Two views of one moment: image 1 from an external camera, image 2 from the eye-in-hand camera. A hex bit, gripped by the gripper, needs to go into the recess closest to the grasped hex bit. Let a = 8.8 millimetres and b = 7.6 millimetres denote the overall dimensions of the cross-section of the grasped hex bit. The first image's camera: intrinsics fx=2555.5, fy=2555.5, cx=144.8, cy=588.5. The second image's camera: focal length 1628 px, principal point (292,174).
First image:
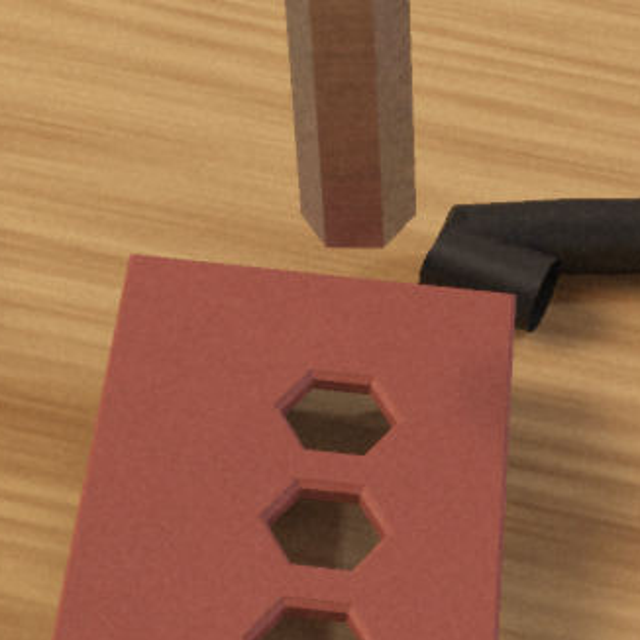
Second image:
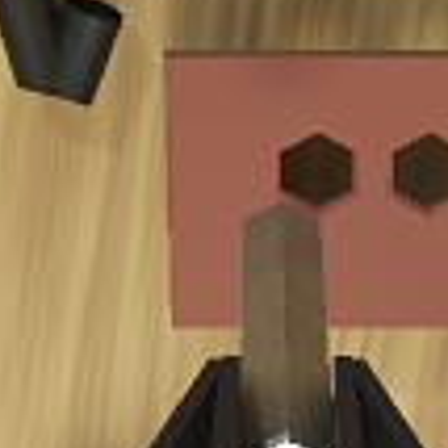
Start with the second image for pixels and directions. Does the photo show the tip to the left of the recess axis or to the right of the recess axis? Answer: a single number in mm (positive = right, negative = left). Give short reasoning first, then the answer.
Tip at (281,235), recess at (317,173)
Gap along the axis ≈ 16.8 mm
Pushed straight in, it lands at (282,175)
Its miss has a component of 35.7 px left
Scale that way ≈ 9.05 px/mm
Offset = 35.7 / 9.05 = 3.9 mm
=> -3.9
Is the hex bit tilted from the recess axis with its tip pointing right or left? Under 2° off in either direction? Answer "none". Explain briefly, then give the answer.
Tip at (281,235)
30 mm back along its center line: (286,416)
If it were straight, that would be at (280,377)
The difference has a component of 4.6 px right
At about 11.87 px/mm, that's 4.6 / 11.87 = 0.4 mm
Its rear end leans asin(0.4 / 30) = 1° that way, so its tip points left
=> none
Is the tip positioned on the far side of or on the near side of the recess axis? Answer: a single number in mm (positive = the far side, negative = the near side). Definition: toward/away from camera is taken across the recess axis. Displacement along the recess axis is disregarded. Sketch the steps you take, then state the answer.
The second image: tip at (281,235), recess at (317,173)
The first image: tip at (358,219), recess at (339,412)
Let g be the gap along the axis, d the offset away from the second image's camera, and s the offset to the right in the second image
s ≈ -3.9 mm
In the second image it looks 6.1 mm out along the axis: 0.36 g + 0.93 d + 0.03 s = 6.1
In the first image it looks 14.8 mm out along the axis: 0.71 g - 0.02 d - 0.7 s = 14.8
Solving: g = 17.0 mm, d = 0.1 mm
=> 0.1
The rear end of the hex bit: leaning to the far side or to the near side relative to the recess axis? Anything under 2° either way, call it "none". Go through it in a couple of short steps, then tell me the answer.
If it were straight, the hex bit would be seen about 23° from end-on
It's seen about 31° from end-on
Its rear end leans 31 - 23 = 8° to the far side, so its tip points to the near side
=> far side
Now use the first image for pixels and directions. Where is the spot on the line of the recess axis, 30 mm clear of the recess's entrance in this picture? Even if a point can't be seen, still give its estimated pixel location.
(374,113)
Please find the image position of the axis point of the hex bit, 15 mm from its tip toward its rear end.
(350,60)
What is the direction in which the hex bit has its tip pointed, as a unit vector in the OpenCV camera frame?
[0.10, 0.66, 0.75]
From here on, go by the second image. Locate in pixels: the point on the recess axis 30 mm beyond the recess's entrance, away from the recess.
(323,289)
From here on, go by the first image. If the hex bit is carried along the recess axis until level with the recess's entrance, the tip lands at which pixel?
(340,377)
